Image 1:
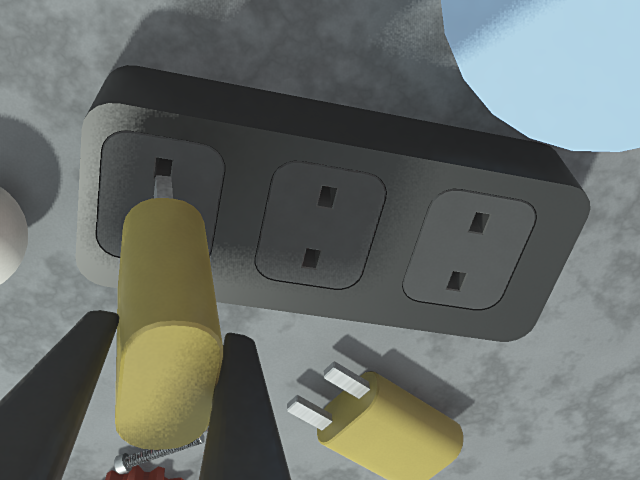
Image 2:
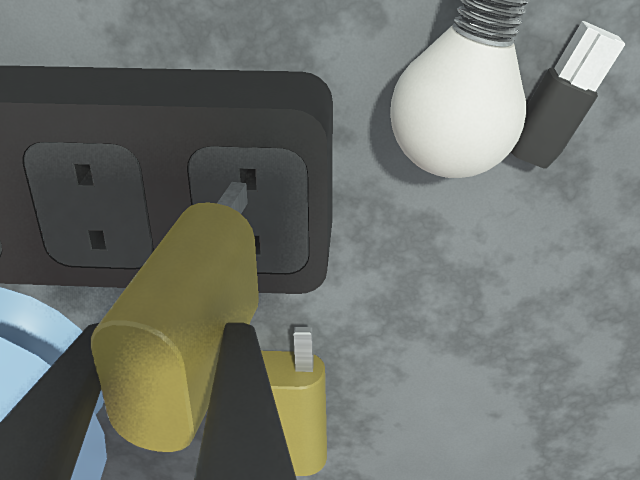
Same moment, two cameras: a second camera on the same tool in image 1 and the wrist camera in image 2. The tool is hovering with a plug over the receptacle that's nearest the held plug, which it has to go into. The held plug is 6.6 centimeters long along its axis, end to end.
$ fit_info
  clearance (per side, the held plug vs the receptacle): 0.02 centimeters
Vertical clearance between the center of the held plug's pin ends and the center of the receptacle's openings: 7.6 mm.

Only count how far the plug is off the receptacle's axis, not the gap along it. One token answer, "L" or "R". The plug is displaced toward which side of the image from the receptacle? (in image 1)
R
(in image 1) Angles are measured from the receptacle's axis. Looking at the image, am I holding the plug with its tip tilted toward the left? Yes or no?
Yes
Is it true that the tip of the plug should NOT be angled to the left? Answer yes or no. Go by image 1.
yes
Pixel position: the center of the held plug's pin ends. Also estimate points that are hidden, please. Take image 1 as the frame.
(158, 219)
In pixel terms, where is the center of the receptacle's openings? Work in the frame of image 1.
(159, 203)
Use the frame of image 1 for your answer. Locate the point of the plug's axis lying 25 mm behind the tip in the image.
(161, 272)
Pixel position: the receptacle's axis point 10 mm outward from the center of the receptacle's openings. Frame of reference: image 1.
(154, 221)
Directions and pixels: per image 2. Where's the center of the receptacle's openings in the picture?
(250, 213)
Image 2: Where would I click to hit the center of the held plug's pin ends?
(243, 226)
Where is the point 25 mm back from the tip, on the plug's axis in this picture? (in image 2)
(212, 277)
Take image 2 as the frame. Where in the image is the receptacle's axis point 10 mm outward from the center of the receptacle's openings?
(244, 232)
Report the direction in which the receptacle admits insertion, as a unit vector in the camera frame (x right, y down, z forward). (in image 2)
[0.06, -0.55, 0.84]
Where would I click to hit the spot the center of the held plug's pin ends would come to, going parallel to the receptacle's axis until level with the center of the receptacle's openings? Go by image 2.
(247, 212)
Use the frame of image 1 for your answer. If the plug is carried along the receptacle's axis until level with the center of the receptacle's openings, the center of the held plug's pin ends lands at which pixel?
(161, 205)
